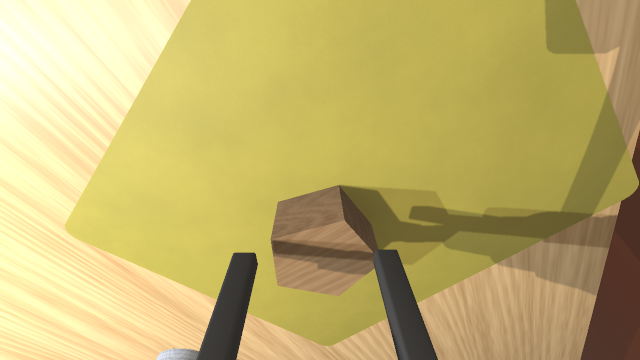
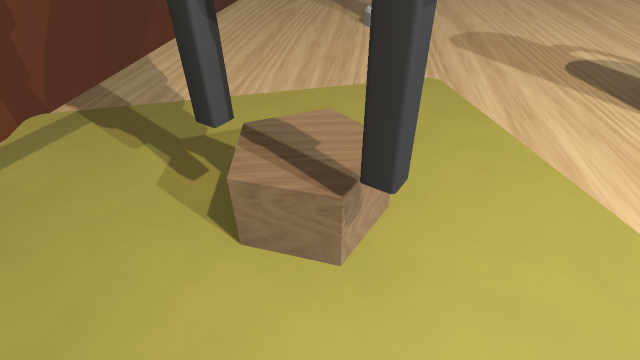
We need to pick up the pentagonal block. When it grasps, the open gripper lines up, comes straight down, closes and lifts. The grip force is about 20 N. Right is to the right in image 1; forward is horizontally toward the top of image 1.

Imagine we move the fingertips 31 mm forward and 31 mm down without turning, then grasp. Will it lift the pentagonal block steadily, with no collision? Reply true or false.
false

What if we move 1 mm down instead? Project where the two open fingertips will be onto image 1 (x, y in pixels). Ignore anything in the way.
[257, 257] and [373, 255]

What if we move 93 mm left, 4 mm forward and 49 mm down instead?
[145, 204] and [240, 203]
